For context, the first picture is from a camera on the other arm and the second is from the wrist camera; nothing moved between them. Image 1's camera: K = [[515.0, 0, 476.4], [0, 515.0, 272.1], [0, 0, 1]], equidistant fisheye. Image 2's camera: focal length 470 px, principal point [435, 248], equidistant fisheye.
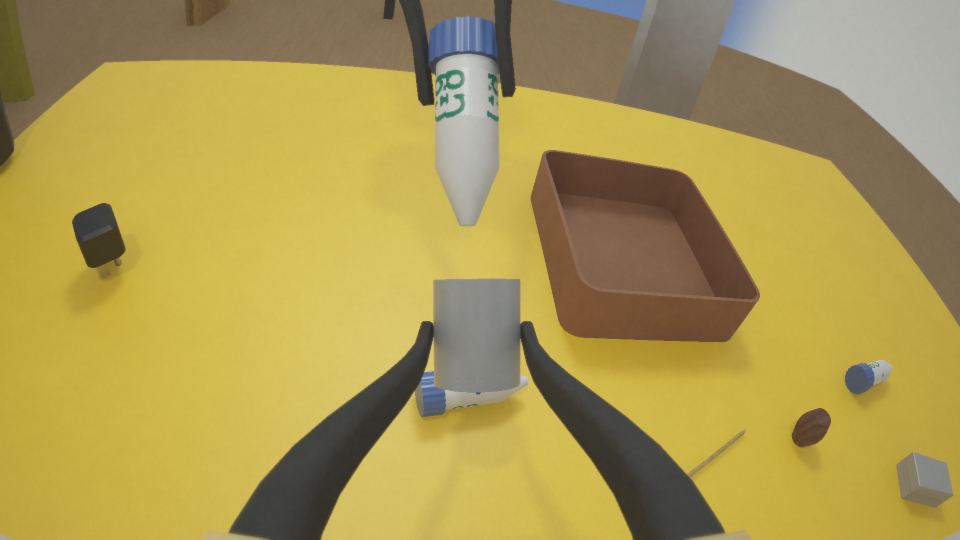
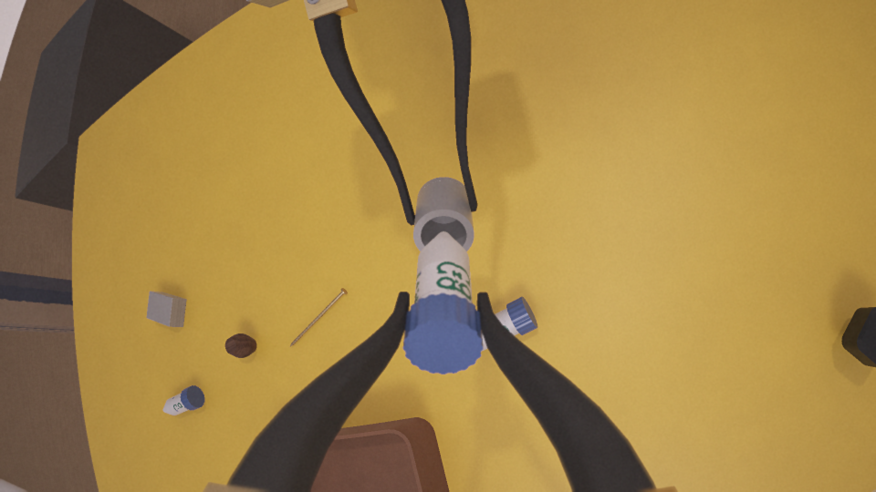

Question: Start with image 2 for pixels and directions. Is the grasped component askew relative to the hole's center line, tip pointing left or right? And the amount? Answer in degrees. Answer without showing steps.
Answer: 0 degrees
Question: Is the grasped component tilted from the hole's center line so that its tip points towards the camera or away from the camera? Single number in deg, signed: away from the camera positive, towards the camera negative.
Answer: 0
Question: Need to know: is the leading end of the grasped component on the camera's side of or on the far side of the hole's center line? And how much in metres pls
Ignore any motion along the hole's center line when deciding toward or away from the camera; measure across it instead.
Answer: 0.0087 m to the camera's side
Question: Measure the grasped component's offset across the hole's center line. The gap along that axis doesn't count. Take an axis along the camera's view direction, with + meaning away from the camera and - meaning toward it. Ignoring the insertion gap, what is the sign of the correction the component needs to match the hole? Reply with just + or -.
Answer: +
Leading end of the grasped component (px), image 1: [467, 225]
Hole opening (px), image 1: [476, 279]
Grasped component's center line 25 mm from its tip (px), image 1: [467, 134]
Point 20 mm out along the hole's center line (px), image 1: [475, 208]
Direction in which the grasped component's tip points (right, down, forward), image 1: [0.01, 1.00, -0.03]
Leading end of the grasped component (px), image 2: [443, 236]
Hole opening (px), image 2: [443, 235]
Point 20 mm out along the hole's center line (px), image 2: [443, 265]
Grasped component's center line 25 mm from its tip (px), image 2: [443, 278]
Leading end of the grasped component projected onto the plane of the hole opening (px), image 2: [443, 217]
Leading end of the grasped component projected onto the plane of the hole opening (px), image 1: [467, 279]
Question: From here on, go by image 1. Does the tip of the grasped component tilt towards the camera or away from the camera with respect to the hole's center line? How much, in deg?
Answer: 0 degrees
